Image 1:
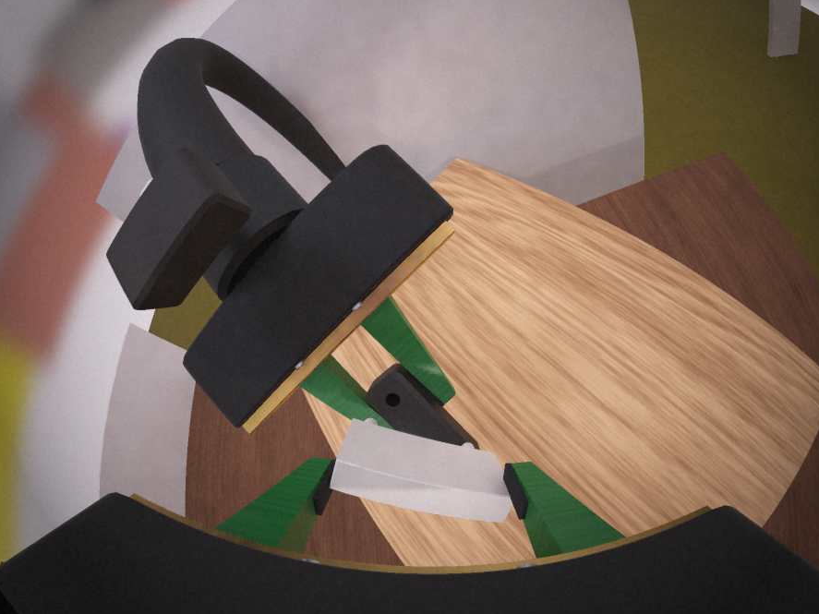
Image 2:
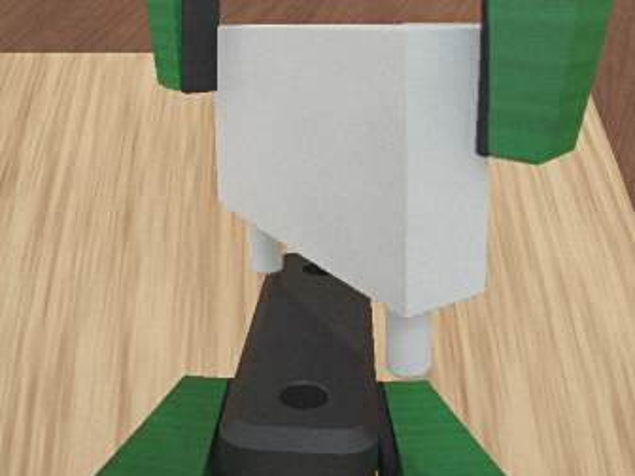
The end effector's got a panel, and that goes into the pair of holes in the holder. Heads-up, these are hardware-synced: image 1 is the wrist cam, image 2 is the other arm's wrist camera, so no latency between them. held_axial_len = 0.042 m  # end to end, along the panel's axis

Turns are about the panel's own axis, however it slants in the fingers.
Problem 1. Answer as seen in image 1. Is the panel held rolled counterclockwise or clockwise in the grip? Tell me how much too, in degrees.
Clockwise, 16 degrees
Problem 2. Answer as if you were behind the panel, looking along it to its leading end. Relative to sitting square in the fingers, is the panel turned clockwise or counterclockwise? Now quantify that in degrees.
Clockwise, 16 degrees
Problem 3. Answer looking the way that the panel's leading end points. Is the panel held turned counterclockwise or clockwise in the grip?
Clockwise
